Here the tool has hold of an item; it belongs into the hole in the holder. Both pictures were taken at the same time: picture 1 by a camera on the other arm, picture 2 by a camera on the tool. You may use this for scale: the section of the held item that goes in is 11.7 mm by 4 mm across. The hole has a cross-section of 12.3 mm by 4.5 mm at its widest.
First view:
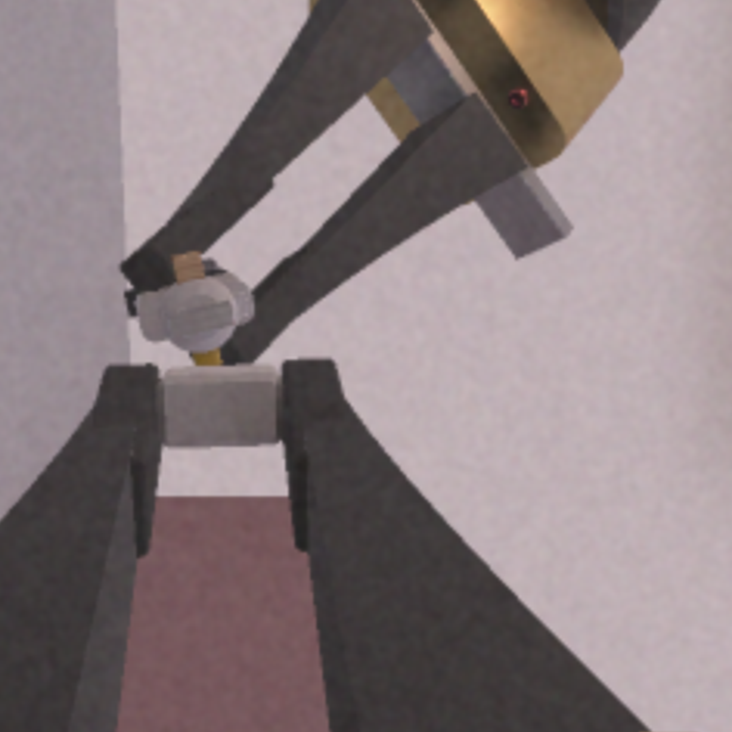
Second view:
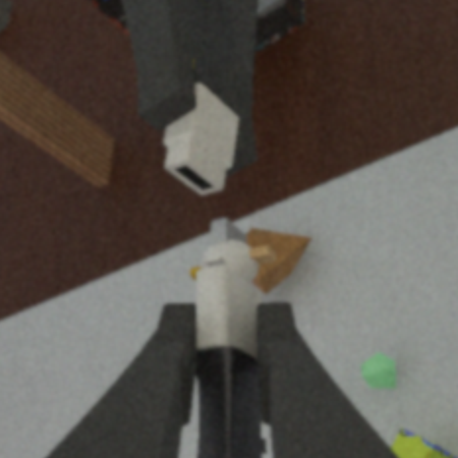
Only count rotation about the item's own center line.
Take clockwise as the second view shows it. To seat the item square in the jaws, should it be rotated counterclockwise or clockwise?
Clockwise

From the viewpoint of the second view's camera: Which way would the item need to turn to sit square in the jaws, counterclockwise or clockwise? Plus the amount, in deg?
Clockwise, 27°

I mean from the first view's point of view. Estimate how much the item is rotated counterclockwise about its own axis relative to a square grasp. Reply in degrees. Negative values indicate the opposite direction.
-27
